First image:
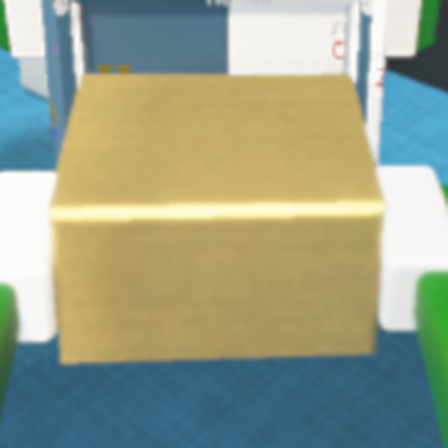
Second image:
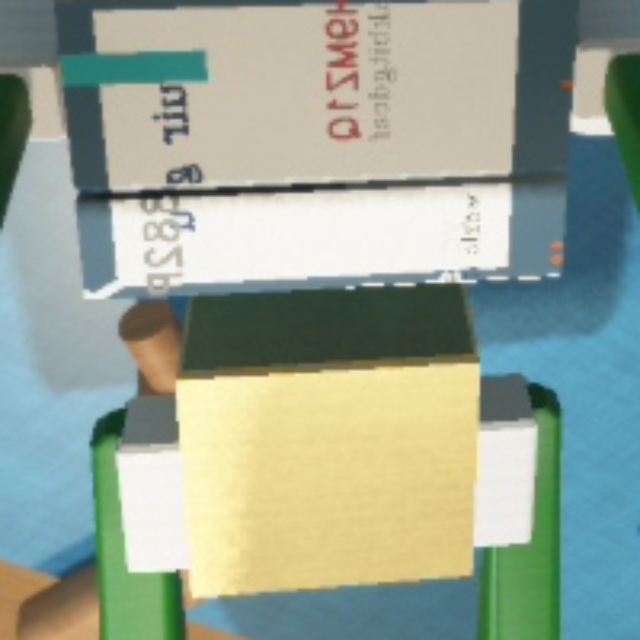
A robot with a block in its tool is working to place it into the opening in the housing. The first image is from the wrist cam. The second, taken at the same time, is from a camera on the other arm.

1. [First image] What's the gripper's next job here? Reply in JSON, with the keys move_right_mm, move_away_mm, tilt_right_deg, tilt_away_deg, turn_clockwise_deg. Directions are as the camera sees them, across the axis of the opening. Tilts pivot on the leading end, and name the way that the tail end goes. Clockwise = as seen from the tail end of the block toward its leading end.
{"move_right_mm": 0.0, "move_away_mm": 0.0, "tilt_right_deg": 0, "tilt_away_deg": 0, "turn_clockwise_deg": 0}
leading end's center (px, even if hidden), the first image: (218, 139)
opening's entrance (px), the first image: (217, 89)
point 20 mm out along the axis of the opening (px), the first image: (219, 183)
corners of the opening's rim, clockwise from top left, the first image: (75, 11), (354, 11), (347, 160), (87, 164)
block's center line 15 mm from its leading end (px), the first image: (219, 221)
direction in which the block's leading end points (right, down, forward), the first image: [-0.09, -0.46, 0.88]
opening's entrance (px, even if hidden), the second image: (326, 198)
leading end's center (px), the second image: (328, 309)
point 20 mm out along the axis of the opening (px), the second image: (330, 387)
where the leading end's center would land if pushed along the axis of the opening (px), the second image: (326, 198)
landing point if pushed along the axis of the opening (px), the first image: (217, 89)

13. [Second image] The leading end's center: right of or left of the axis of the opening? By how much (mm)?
0.0 mm
